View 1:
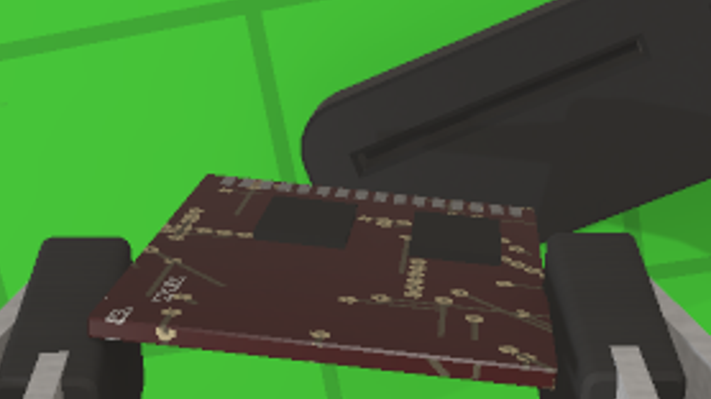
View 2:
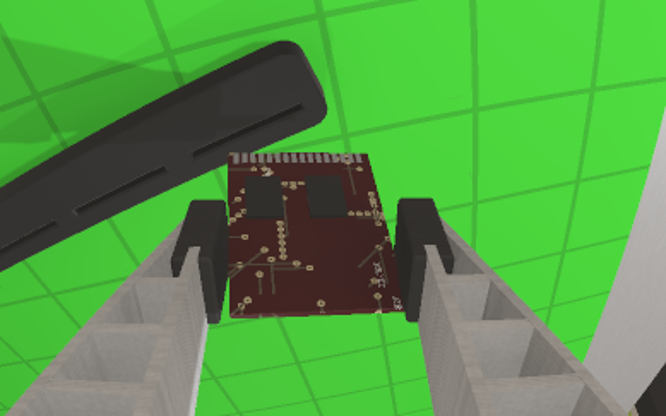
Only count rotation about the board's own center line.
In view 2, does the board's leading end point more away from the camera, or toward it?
Away
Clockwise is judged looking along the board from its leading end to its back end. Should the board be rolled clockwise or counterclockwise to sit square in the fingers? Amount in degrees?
Clockwise, 5.4 degrees
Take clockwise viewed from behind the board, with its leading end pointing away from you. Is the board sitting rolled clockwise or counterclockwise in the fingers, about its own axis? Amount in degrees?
Clockwise, 5.4 degrees
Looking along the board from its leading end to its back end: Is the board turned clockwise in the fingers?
No
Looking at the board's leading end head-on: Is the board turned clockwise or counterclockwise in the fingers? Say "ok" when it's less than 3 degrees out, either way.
Counterclockwise
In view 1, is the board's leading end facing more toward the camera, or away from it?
Away
